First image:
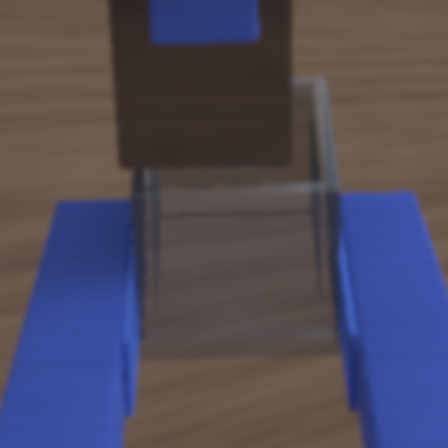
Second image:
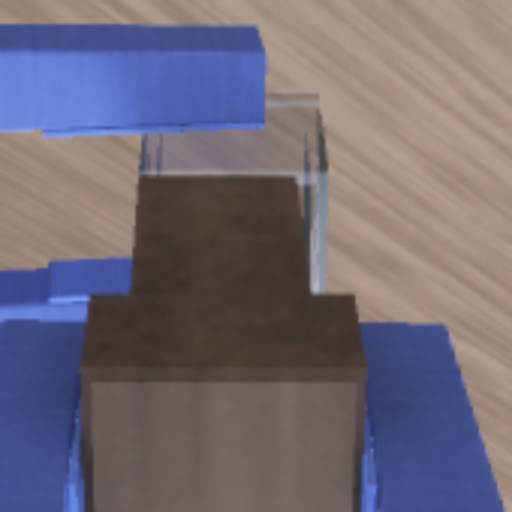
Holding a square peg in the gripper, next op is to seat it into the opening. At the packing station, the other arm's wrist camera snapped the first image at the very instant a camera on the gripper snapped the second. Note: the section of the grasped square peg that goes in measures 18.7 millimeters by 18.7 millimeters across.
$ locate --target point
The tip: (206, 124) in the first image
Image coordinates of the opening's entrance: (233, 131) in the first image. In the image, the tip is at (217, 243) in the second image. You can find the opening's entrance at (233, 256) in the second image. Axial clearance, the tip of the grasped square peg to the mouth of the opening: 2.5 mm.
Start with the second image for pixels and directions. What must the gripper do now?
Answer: Move the square peg 2.0 mm right and 3.1 mm away from the camera. Then push it straight in.
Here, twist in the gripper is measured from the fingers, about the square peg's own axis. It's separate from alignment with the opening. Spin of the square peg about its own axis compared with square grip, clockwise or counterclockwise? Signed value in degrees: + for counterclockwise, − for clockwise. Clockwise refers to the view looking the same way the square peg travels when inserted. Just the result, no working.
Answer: 0.0
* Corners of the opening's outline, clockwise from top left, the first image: (154, 88), (310, 84), (321, 179), (148, 183)
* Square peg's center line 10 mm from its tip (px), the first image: (203, 48)
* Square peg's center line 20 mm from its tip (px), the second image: (219, 332)
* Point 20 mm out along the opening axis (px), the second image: (233, 344)
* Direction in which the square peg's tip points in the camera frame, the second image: [0.00, -0.33, 0.94]
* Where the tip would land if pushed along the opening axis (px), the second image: (217, 233)
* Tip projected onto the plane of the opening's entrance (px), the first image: (206, 142)
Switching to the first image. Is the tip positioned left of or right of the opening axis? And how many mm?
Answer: 3.1 mm left
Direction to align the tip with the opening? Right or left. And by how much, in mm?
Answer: 3.1 mm right
